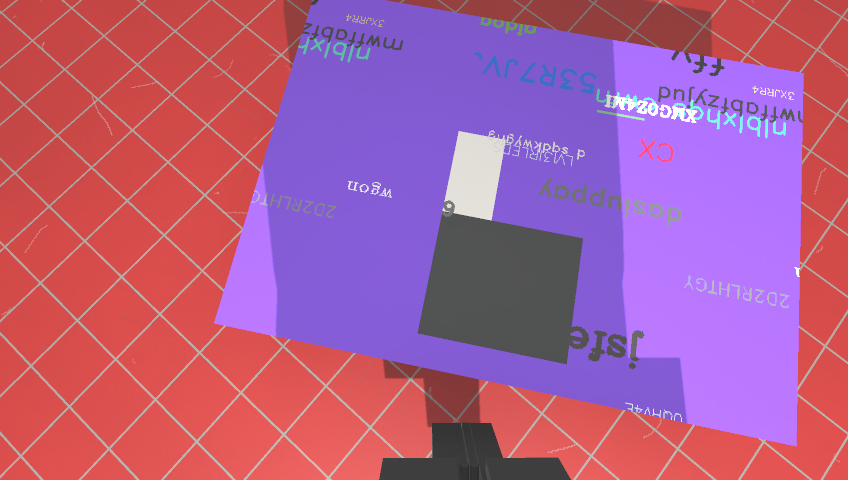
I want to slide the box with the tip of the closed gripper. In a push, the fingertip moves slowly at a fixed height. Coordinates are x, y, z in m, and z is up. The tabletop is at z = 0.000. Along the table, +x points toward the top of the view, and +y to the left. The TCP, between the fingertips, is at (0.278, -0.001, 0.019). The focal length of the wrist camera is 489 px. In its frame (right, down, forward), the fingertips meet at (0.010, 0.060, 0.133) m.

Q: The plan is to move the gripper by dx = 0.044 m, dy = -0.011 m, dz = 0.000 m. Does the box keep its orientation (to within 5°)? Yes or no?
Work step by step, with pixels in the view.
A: The push goes from (461, 460) to (494, 297).
In the view, it goes mostly up.
The center of mass is at (513, 214).
The push's line passes through the center of mass.
Pushing up, through the center of mass, slides it with almost no turn.
Answer: Yes
